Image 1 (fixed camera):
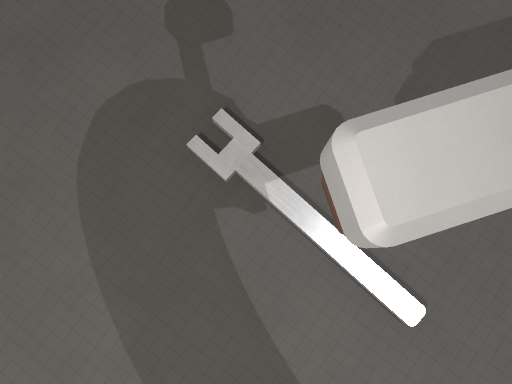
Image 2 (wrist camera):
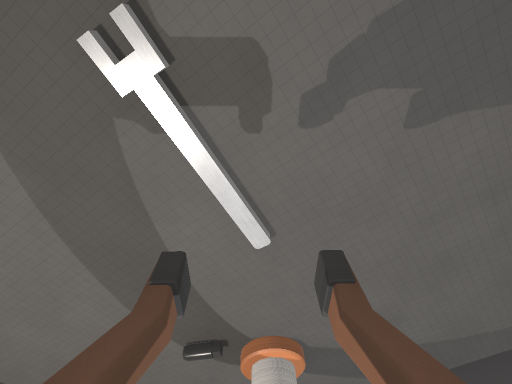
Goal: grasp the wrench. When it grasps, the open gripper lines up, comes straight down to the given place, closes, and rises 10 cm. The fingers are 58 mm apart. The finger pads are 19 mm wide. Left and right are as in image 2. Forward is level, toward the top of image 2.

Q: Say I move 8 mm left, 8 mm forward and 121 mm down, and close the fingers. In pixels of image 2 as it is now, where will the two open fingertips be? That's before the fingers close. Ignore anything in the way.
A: (207, 152) and (277, 152)

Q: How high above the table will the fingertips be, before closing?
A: 8 mm

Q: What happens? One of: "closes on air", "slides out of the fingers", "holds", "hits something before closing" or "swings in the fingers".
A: hits something before closing

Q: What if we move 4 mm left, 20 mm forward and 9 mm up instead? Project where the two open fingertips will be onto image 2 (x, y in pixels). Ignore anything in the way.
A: (166, 249) and (315, 248)

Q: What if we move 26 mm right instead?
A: (245, 268) and (371, 267)

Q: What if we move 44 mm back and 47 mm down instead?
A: (210, 264) and (294, 263)

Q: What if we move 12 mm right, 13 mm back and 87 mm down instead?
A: (229, 195) and (305, 194)

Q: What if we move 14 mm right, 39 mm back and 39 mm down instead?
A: (229, 266) and (317, 266)

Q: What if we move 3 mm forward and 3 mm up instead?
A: (186, 269) and (318, 267)

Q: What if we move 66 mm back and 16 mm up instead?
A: (198, 381) and (308, 379)

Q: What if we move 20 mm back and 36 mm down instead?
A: (204, 247) and (300, 247)
